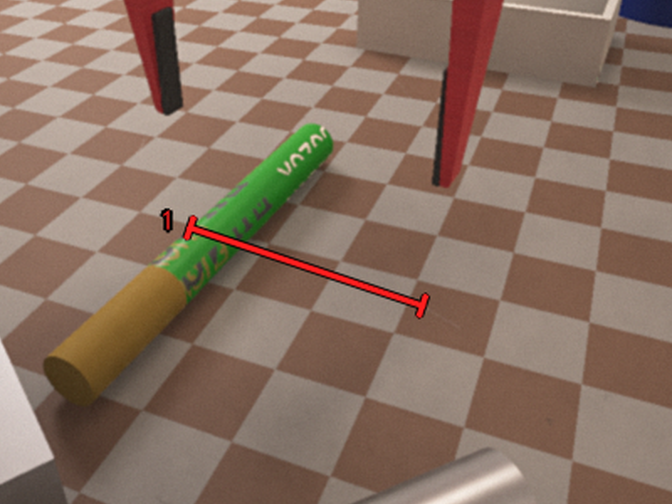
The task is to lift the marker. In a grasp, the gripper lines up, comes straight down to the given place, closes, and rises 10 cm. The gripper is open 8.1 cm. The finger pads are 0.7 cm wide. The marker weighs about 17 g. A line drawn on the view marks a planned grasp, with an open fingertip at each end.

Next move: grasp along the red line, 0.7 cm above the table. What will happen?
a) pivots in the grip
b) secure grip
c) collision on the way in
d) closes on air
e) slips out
b
